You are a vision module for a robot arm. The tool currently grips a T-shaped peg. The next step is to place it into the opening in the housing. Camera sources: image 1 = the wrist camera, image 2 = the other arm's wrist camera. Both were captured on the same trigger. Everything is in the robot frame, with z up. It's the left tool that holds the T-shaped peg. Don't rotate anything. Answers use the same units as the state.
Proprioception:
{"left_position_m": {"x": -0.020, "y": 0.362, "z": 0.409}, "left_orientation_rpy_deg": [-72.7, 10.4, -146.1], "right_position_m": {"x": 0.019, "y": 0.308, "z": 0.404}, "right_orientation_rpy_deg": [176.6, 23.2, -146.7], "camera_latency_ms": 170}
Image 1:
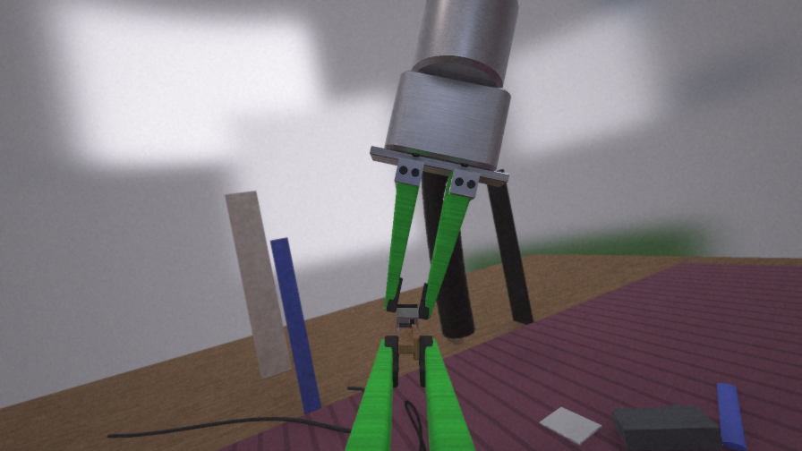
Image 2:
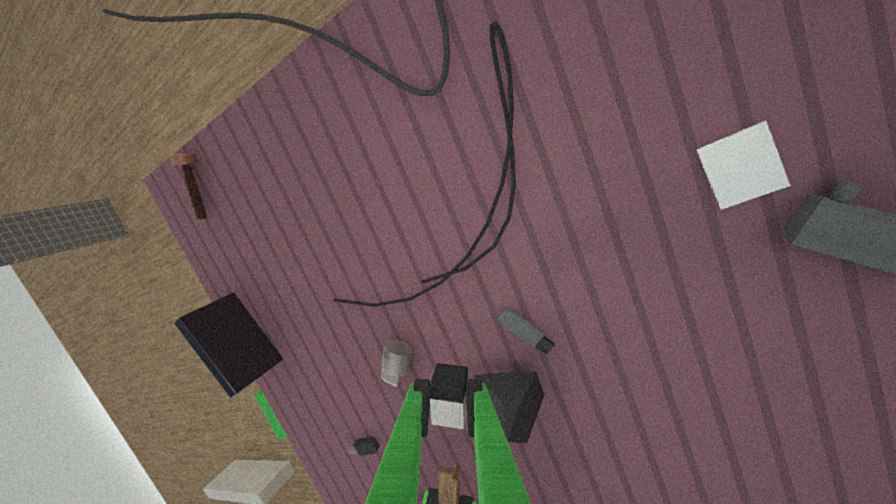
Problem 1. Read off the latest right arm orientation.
[176.6, 23.2, -146.7]

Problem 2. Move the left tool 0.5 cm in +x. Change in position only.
{"x": 0.005, "y": 0.000, "z": 0.000}
